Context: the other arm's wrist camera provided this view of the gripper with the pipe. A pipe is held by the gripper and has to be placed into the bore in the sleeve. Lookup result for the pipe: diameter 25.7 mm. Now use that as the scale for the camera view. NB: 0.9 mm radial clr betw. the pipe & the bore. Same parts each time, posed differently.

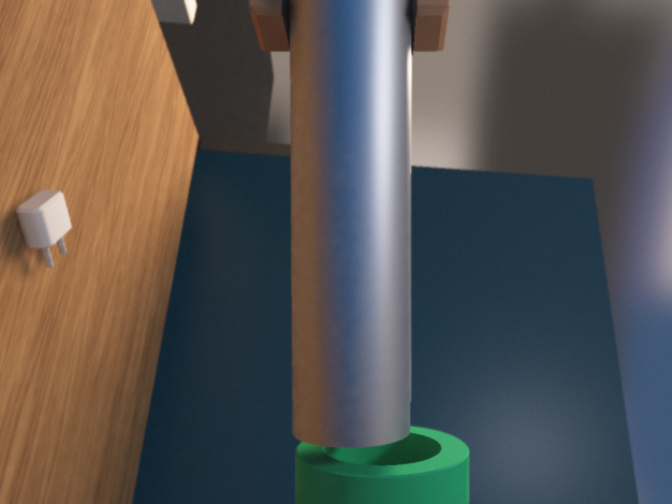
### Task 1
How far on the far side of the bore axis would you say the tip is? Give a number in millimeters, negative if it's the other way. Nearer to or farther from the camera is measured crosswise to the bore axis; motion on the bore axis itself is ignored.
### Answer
-5.5
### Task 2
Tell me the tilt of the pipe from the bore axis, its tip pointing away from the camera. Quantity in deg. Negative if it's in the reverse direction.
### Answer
0
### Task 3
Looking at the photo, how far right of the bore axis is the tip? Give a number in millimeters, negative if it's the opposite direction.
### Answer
-6.8

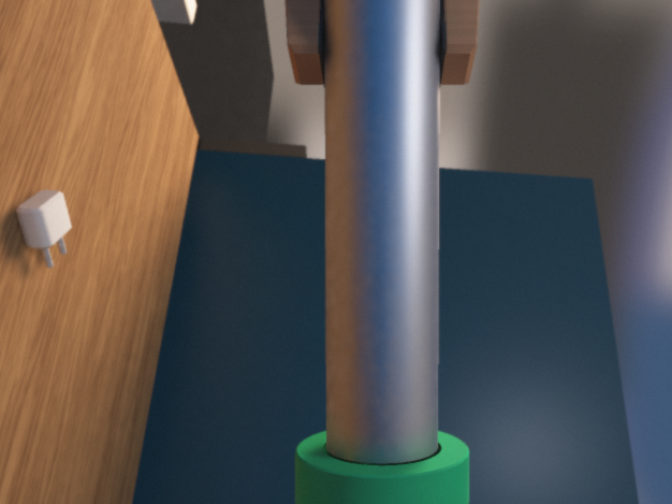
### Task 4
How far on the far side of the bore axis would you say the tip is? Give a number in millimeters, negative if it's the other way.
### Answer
0.0
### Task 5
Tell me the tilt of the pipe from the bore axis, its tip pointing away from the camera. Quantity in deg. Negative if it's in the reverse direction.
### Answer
0
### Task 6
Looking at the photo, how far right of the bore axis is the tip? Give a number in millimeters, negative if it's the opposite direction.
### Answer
0.0

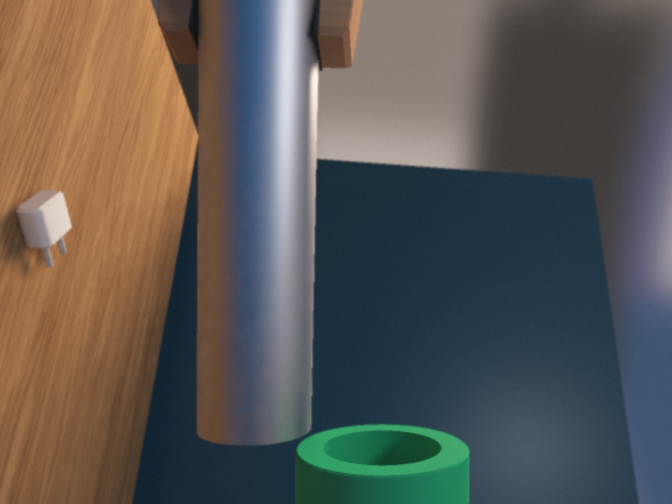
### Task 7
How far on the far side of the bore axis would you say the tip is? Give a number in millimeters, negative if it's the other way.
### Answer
4.3
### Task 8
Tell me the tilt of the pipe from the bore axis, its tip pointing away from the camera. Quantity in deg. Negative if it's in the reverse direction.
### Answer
1
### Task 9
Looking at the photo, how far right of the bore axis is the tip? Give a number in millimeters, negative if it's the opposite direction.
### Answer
-29.2

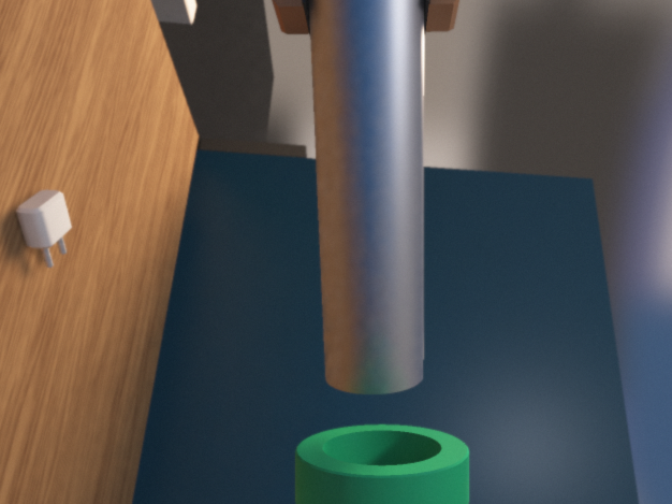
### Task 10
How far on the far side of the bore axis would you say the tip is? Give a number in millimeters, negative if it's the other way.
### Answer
17.8
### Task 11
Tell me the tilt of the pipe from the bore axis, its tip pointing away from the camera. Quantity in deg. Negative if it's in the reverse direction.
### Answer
11
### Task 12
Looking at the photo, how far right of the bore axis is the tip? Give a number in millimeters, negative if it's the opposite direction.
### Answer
-1.9

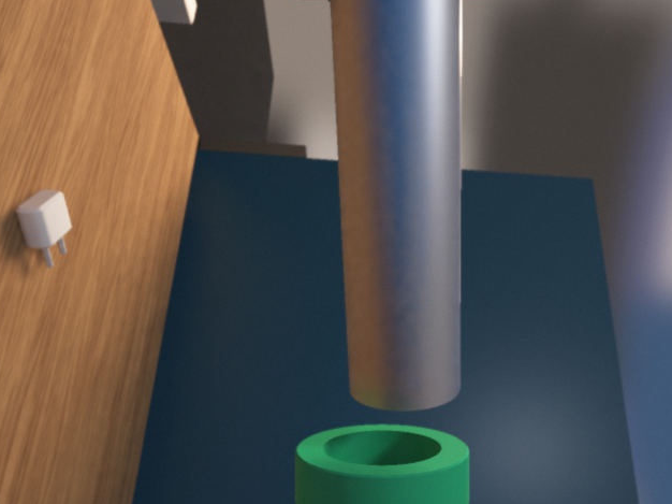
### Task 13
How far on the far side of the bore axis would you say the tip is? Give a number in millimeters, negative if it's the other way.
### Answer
2.4
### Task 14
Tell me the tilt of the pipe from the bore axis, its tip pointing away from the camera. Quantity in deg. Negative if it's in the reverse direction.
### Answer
12
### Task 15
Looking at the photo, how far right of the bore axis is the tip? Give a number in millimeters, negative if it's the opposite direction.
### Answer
5.2

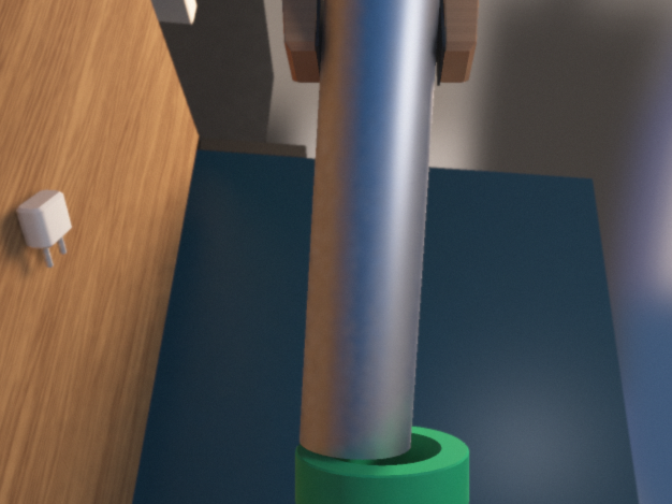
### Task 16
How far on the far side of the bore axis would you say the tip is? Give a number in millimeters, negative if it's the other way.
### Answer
0.5
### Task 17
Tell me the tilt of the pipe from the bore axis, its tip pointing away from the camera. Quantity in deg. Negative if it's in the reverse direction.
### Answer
0
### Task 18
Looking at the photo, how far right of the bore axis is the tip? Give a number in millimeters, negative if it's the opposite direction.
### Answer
-6.2
